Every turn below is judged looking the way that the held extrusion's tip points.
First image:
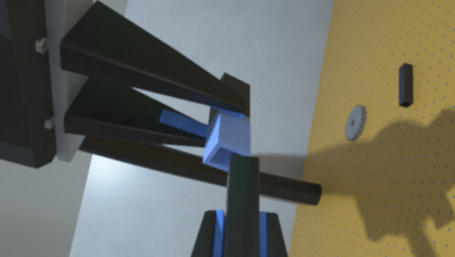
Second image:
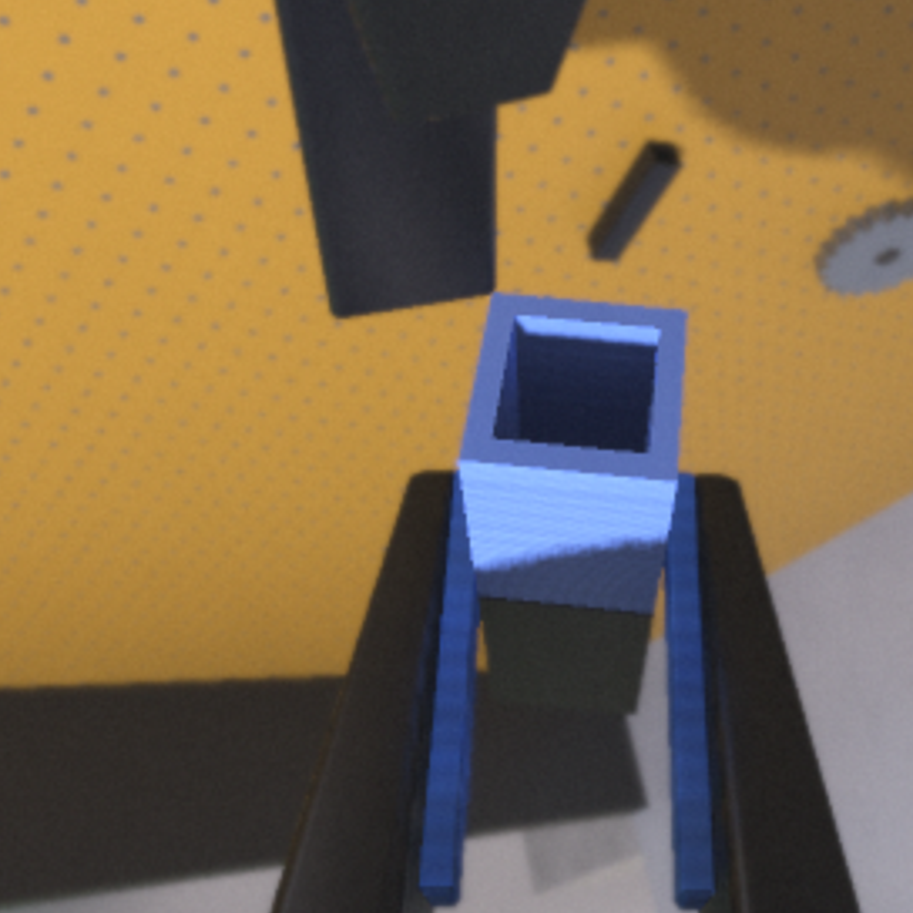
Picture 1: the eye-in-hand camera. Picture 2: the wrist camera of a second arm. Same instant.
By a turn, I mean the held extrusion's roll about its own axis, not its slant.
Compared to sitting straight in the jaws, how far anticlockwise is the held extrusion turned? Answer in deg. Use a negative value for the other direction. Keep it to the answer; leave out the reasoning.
-6.8
